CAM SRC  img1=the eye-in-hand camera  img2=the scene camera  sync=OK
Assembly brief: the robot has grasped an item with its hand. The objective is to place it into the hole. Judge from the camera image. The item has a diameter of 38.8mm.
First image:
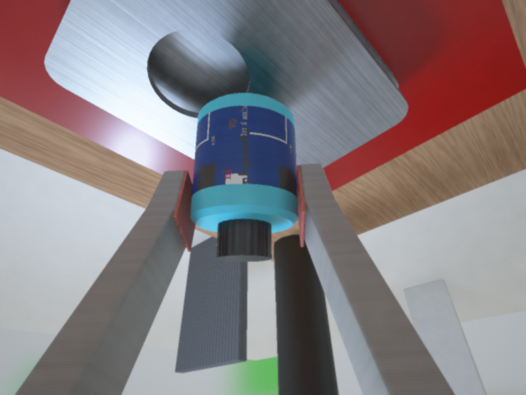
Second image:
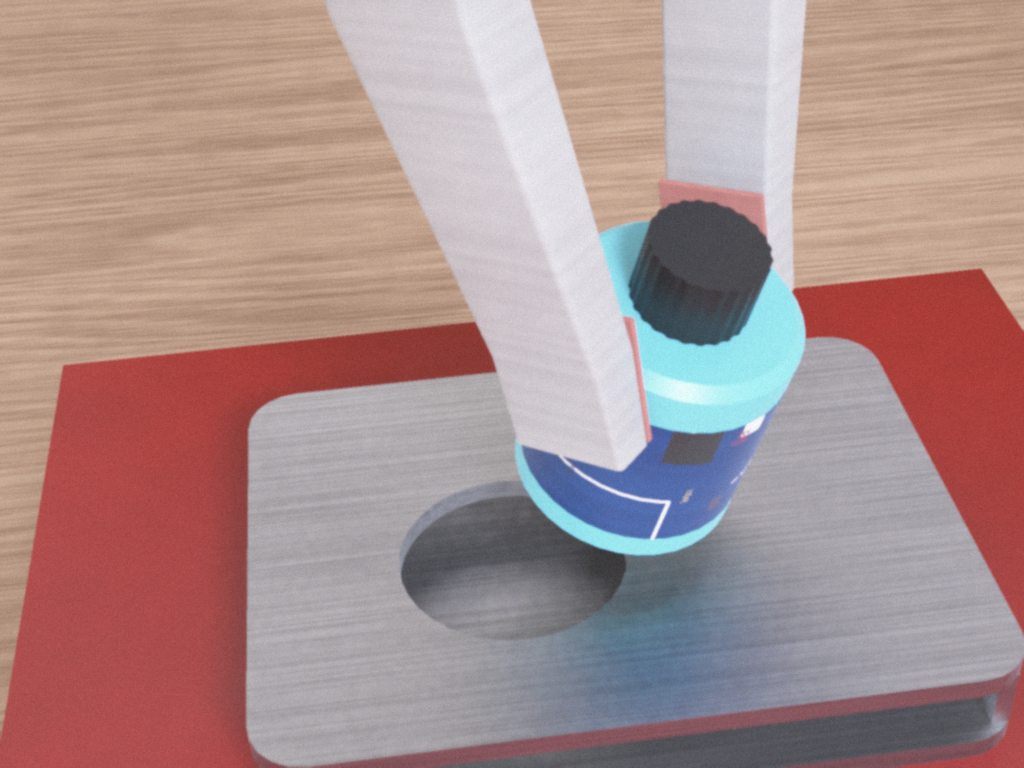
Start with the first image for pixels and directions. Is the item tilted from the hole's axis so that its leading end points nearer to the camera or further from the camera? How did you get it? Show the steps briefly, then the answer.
If it were straight, the item would be seen about 41° from end-on
It's seen about 58° from end-on
Its tail end leans 58 - 41 = 17° further from the camera, so its leading end points nearer to the camera
So: nearer
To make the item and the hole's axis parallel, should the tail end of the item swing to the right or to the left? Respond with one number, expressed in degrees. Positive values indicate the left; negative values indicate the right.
2
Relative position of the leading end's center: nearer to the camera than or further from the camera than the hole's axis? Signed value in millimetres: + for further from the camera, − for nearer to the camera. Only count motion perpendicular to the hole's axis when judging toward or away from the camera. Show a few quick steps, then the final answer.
The first image: leading end at (246, 119), hole at (199, 80)
The second image: leading end at (621, 468), hole at (512, 555)
Let g be the gap along the axis, d the offset away from the first image's camera, and s the offset to the right in the first image
s ≈ 20.2 mm
In the first image it looks 10.4 mm out along the axis: 0.58 g + 0.81 d - 0.1 s = 10.4
In the second image it looks 14.1 mm out along the axis: 0.72 g - 0.53 d + 0.44 s = 14.1
Solving: g = 12.1 mm, d = 6.6 mm
So: 6.6
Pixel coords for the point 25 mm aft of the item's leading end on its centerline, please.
(245, 176)
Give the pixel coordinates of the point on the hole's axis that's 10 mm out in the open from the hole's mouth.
(196, 95)
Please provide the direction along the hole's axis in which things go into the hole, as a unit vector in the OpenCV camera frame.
[-0.03, -0.81, 0.59]
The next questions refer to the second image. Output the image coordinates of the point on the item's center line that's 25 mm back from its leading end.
(657, 377)
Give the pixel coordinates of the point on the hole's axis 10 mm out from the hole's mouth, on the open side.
(510, 513)
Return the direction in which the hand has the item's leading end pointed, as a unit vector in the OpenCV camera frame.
[-0.19, 0.64, 0.74]
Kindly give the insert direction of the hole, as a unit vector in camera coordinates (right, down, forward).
[0.04, 0.79, 0.61]
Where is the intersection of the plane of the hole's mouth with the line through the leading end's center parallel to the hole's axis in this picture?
(620, 520)
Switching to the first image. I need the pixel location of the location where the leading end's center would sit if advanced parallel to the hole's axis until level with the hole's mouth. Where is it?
(247, 100)
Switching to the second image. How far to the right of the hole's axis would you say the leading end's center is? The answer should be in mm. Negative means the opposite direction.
19.4
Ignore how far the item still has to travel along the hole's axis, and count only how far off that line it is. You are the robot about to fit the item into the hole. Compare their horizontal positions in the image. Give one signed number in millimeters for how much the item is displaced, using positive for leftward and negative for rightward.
-19.4 mm
